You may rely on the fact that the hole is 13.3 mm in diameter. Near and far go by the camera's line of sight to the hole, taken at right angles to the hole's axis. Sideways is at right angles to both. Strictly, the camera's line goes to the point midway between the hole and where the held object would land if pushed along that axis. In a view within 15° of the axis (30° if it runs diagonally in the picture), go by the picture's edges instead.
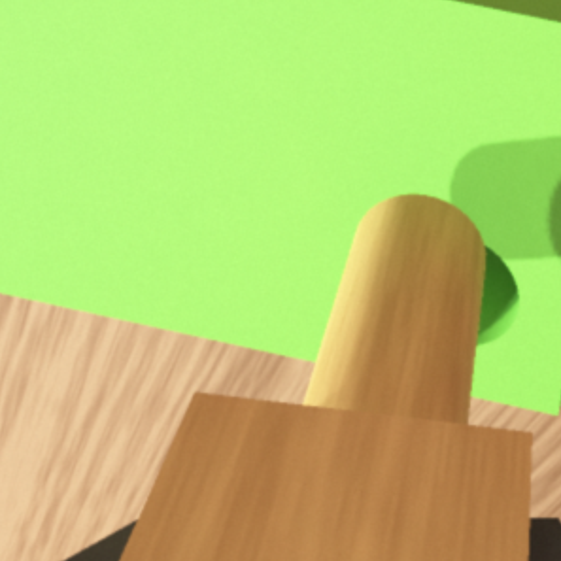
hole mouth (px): (454, 291)
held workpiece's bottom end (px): (420, 254)
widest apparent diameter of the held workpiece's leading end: 133 px
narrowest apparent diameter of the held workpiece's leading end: 112 px
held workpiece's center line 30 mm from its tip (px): (370, 497)
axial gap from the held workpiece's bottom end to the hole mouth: 8 mm
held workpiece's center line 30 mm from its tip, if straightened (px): (290, 490)
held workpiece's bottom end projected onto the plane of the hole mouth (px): (443, 211)
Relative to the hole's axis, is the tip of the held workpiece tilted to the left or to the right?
left
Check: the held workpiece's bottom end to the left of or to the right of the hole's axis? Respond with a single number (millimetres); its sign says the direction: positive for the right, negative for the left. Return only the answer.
-4
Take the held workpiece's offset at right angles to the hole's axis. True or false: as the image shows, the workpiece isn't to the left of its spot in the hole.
False
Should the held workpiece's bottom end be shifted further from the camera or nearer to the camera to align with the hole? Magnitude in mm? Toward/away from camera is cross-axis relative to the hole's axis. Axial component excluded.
further, 8 mm
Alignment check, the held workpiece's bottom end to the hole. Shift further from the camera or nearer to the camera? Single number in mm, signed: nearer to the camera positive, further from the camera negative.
-8
